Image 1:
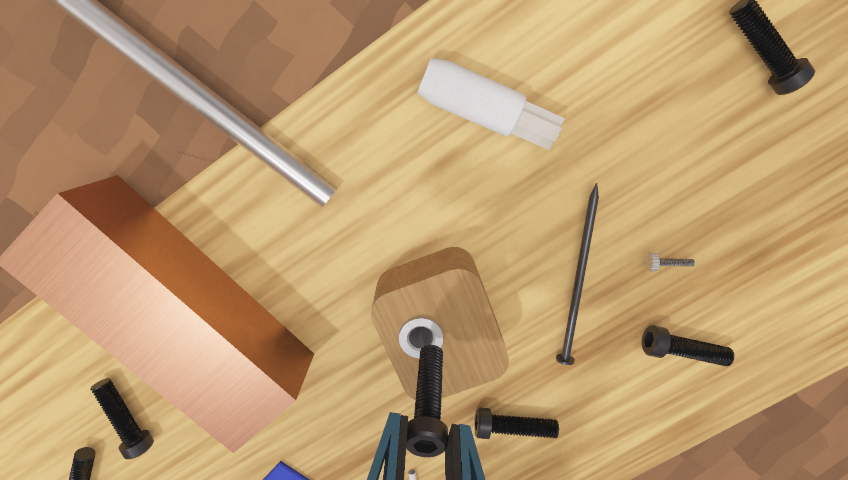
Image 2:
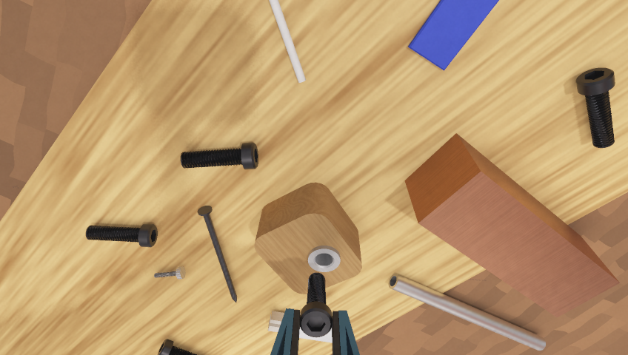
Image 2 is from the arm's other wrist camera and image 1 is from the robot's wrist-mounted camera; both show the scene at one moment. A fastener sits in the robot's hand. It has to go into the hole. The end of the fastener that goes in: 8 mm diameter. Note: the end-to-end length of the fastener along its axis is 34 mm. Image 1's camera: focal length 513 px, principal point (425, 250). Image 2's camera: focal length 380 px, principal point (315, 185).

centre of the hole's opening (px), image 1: (421, 338)
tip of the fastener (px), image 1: (431, 352)
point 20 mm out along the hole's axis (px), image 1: (421, 369)
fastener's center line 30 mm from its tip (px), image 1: (426, 433)
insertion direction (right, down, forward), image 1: [-0.01, -0.31, 0.95]
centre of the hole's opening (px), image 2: (324, 260)
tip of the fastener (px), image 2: (316, 279)
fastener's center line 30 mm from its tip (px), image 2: (316, 317)
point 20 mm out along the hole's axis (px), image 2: (323, 293)
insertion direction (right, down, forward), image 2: [0.02, -0.56, 0.83]
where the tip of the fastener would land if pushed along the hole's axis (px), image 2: (317, 262)
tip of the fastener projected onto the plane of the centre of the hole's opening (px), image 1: (430, 336)

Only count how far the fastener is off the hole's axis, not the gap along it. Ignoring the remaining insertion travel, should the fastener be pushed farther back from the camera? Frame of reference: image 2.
No.

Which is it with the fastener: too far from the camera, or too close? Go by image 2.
Too far from the camera, 1.4 mm.

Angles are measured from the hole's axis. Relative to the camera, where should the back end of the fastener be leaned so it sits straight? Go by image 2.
Away from the camera
